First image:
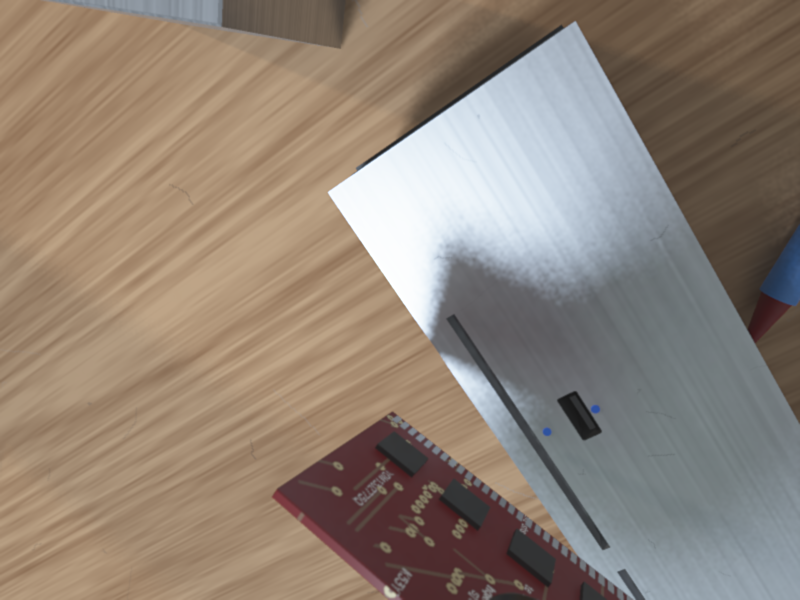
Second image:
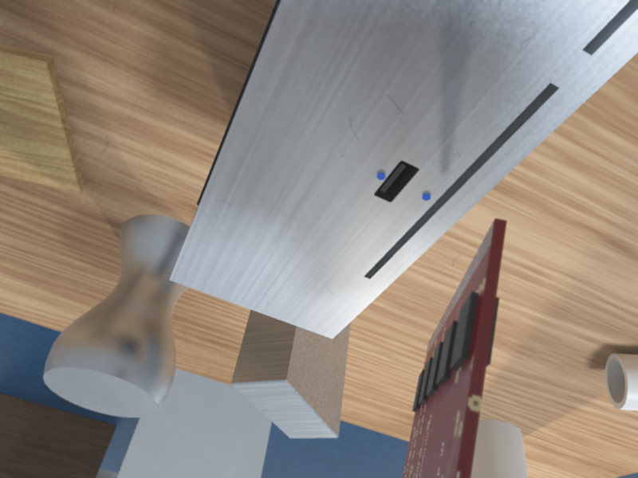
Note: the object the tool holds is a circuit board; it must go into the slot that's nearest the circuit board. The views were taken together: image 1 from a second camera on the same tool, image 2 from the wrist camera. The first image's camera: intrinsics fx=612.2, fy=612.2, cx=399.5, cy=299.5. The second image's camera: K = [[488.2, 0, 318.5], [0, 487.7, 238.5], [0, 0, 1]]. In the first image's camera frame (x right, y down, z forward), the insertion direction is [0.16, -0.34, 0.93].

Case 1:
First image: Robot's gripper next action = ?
Tilt the circuit board's back end 8° to the right and 17° away from the viewer, pivoting on its leading end. Twist it 26° clockwise, as seen from its back end. Shift the circuit board 0.9 mm to the right and 1.8 mm toward the viewer. Then guide it straight in.
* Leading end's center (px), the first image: (534, 526)
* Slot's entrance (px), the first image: (532, 438)
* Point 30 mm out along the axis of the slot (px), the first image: (539, 524)
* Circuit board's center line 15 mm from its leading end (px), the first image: (524, 561)
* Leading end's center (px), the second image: (454, 300)
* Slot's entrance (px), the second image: (440, 202)
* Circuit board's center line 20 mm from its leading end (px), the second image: (437, 401)
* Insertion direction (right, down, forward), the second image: [0.13, -0.74, 0.66]
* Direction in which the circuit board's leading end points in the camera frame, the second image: [0.27, -0.88, 0.39]
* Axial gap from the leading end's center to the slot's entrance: 28.4 mm
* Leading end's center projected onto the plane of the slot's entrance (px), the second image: (449, 202)
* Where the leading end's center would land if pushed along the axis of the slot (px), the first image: (528, 445)
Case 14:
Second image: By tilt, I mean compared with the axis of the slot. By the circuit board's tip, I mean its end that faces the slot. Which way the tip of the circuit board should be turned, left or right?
It should be turned to the left.
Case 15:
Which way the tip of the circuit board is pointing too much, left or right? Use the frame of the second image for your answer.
It points too much to the right.
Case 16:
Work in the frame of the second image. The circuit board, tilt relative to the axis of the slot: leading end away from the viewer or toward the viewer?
Toward
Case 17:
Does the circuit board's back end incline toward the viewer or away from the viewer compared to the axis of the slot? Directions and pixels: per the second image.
Away
